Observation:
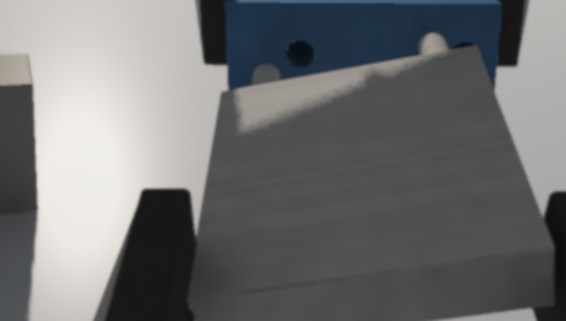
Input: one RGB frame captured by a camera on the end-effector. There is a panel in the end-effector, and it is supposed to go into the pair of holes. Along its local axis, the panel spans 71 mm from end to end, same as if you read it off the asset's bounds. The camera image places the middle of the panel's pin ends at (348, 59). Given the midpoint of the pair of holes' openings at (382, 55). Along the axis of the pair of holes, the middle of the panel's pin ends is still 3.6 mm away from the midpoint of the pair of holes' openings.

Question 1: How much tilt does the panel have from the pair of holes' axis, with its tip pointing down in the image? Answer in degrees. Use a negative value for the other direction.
-18
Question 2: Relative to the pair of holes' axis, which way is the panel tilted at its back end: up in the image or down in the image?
Down
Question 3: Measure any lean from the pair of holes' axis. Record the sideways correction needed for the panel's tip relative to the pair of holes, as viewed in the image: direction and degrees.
Right, 2°
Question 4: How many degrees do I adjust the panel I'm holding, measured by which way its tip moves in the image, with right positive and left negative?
2°
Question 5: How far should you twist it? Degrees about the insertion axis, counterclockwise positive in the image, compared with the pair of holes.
-12
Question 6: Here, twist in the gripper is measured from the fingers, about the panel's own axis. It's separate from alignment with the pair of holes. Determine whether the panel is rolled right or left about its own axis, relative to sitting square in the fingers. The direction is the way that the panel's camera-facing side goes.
Left
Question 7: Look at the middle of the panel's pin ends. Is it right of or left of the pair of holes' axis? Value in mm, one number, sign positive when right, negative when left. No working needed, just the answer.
-8.3
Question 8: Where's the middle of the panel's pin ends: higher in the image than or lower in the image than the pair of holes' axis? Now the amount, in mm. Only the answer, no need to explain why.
0.3 mm lower
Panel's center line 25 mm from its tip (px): (353, 122)
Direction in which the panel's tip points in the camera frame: [0.01, -0.56, 0.83]
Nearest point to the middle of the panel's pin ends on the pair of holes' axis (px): (383, 58)
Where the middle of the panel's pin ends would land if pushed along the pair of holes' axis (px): (347, 55)
